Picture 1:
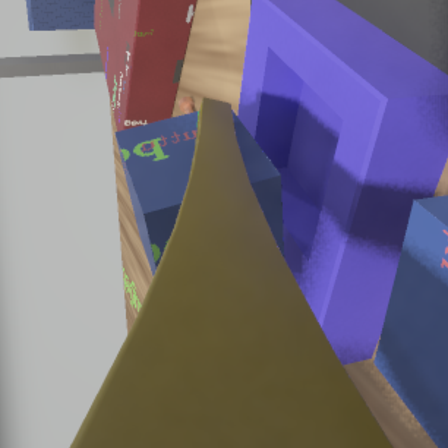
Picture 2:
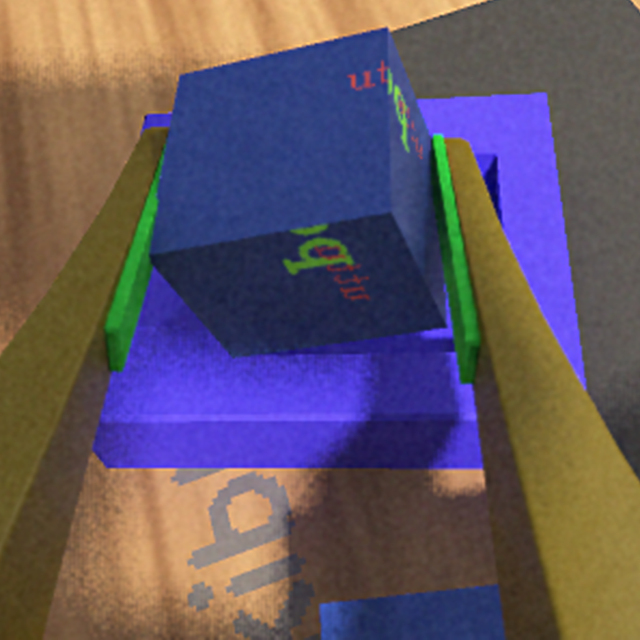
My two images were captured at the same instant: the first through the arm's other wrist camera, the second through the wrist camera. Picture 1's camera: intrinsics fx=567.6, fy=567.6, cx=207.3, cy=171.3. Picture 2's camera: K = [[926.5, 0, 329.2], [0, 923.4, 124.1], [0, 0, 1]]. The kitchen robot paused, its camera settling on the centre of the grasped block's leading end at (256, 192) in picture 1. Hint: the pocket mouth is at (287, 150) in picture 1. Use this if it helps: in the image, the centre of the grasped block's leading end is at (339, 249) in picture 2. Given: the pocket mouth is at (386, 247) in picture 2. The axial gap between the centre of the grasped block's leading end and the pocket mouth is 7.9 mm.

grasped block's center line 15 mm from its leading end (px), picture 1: (175, 215)
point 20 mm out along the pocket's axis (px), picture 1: (184, 161)
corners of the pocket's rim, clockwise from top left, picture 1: (268, 46), (343, 120), (308, 261), (249, 171)
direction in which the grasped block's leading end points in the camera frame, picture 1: [0.95, -0.26, 0.18]
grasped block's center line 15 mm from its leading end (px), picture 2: (294, 172)
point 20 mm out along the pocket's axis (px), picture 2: (369, 146)
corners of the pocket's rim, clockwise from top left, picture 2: (282, 162), (496, 152), (513, 351), (260, 355)
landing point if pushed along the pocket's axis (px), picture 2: (347, 285)
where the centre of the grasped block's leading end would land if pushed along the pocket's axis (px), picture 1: (295, 187)
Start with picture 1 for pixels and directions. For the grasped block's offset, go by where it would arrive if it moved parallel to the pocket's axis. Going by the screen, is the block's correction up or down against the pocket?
The correction is up on the screen.
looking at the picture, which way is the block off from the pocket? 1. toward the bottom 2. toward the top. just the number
1
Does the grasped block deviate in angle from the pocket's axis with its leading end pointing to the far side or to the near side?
near side
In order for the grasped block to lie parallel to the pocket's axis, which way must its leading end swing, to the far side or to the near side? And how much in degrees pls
far side, 7 degrees
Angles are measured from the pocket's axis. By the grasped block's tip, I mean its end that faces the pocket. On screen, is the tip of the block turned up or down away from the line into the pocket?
up
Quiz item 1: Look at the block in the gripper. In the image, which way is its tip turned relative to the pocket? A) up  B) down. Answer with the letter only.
A
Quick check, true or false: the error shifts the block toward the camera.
True
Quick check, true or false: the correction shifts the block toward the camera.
False
